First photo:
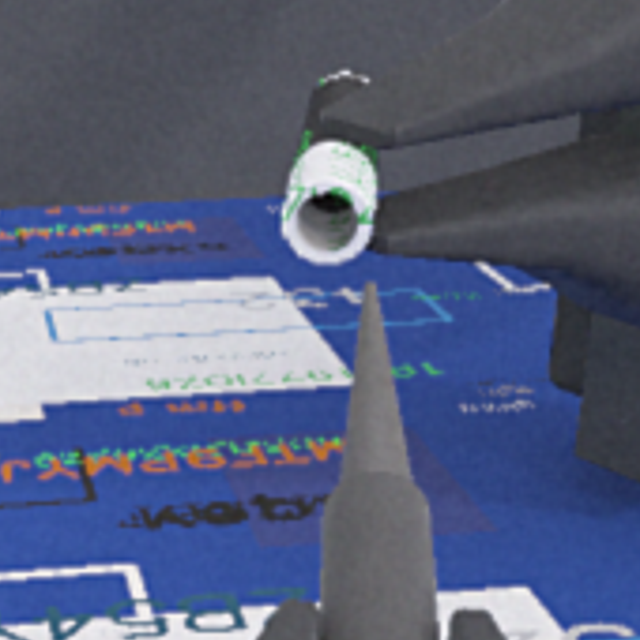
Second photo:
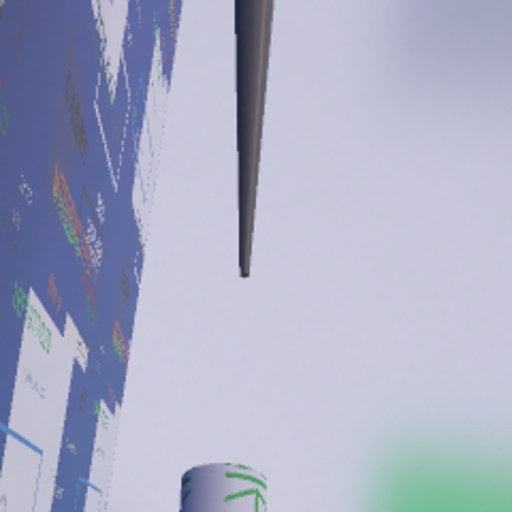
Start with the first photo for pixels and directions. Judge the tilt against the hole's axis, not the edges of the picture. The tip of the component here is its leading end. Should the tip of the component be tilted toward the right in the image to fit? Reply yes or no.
yes
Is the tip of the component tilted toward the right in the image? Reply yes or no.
no
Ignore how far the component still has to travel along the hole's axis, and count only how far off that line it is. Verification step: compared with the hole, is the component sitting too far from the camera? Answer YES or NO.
NO
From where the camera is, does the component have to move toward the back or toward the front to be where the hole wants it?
back
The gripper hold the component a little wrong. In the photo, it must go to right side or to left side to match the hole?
Left side
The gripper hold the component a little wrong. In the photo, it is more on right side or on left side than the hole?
Right side
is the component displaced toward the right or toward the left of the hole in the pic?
toward the right
